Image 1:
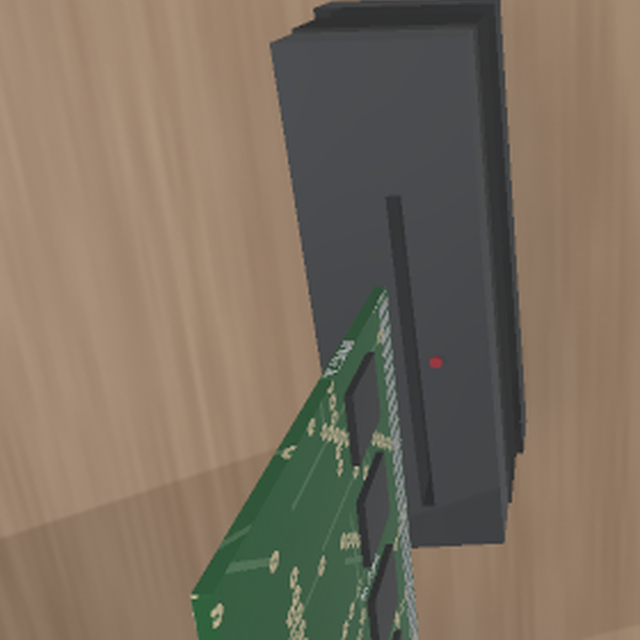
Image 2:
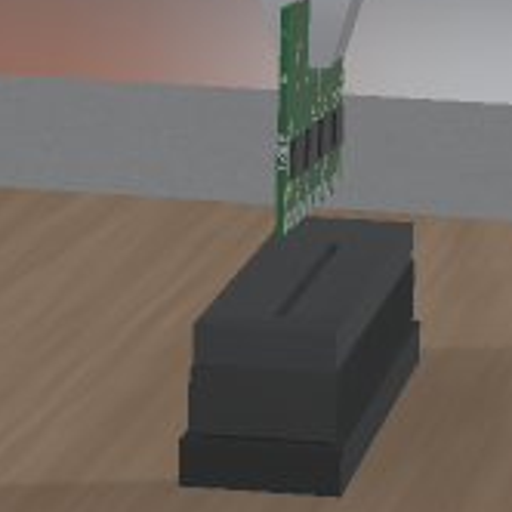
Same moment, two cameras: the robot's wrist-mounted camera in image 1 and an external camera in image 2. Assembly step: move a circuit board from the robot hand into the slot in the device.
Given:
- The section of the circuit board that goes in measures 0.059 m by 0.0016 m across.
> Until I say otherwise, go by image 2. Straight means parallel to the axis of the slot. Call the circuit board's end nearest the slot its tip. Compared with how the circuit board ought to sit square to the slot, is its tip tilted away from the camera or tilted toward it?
Toward it
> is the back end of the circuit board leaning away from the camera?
yes
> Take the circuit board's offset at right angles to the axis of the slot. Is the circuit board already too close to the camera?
Yes
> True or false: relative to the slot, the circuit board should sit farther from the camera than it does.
True
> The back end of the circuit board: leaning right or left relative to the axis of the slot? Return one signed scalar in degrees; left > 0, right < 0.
0
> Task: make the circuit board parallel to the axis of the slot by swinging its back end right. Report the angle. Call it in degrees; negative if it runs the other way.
0
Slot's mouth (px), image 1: [412, 362]
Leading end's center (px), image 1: [398, 472]
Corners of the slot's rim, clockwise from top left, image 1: [385, 197], [400, 196], [435, 505], [421, 505]
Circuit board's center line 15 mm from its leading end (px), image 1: [366, 567]
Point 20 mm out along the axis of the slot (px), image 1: [378, 459]
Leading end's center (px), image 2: [309, 210]
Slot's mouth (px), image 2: [308, 278]
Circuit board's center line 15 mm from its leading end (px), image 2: [311, 136]
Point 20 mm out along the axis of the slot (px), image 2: [311, 181]
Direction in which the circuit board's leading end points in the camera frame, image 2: [-0.03, 1.00, 0.05]
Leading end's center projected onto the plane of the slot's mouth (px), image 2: [307, 286]
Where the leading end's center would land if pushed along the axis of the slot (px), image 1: [421, 395]
